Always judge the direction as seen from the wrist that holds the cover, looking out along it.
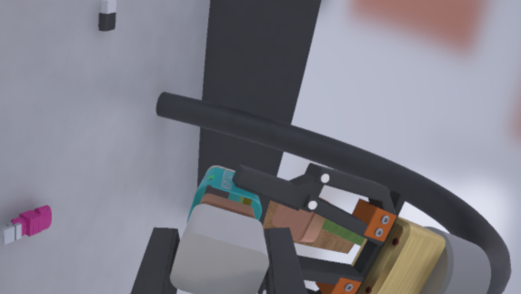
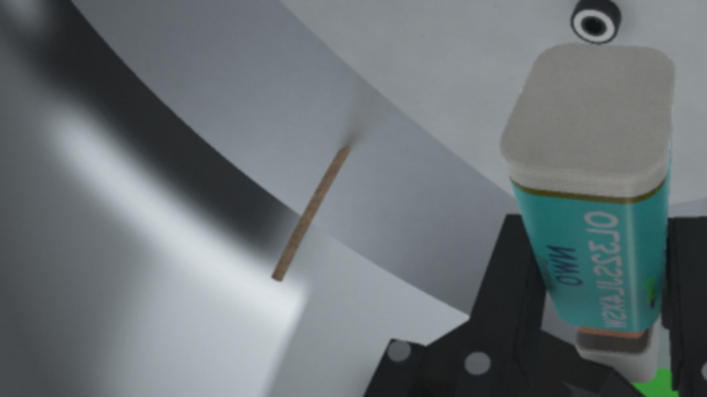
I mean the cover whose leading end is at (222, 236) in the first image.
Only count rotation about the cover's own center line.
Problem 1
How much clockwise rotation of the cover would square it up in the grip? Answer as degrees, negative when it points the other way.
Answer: -18
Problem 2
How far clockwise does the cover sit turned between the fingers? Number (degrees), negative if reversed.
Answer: 18
